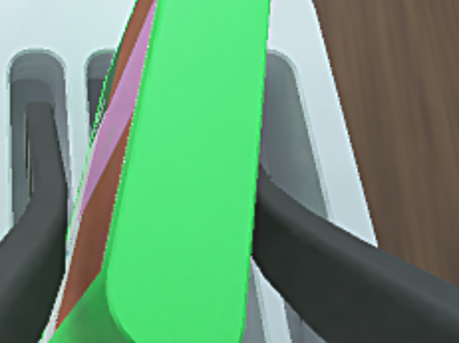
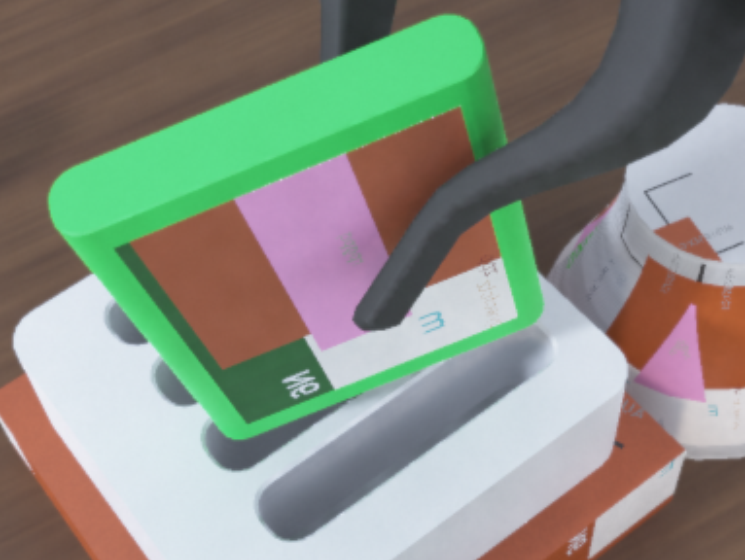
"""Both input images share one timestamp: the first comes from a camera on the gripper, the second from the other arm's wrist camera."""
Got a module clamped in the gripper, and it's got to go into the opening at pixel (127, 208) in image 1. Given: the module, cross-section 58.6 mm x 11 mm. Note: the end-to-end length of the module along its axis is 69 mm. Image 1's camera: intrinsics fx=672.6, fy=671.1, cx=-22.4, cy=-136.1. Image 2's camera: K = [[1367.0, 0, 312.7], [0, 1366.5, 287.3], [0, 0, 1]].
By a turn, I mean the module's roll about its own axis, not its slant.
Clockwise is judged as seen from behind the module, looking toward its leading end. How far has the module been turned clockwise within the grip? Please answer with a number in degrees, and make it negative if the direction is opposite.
20

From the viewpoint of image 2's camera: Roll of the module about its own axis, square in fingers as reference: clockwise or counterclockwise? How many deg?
20 degrees clockwise

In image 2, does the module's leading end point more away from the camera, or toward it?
away

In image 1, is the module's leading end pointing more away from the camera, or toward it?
away
